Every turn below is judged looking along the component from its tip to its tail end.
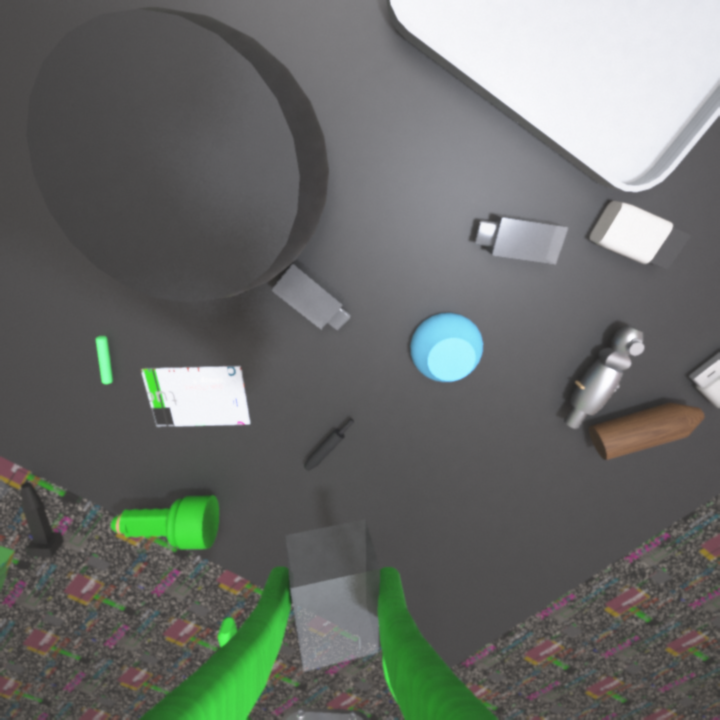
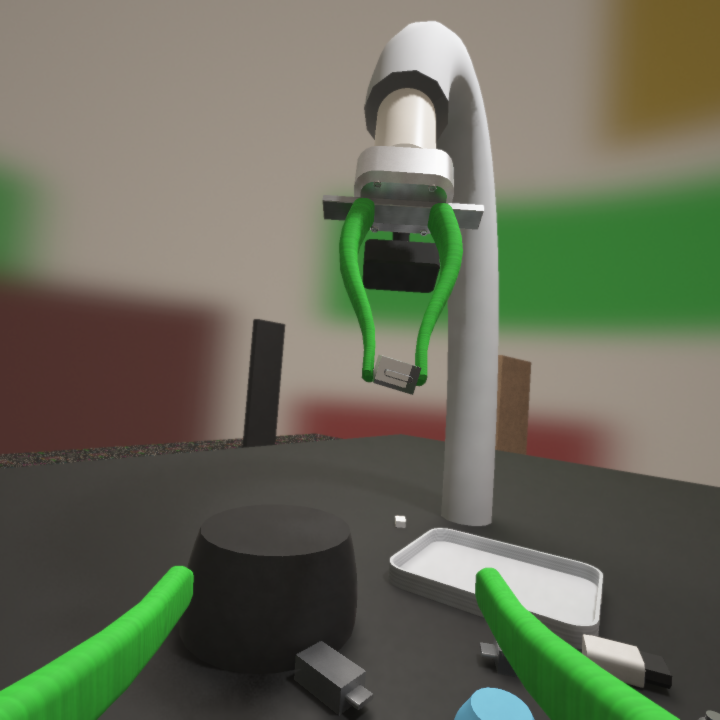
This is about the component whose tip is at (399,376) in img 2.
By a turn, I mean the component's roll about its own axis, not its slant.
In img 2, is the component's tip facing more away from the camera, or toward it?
toward

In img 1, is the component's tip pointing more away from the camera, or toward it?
away

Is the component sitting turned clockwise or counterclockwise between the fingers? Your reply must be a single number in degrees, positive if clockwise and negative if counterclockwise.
13
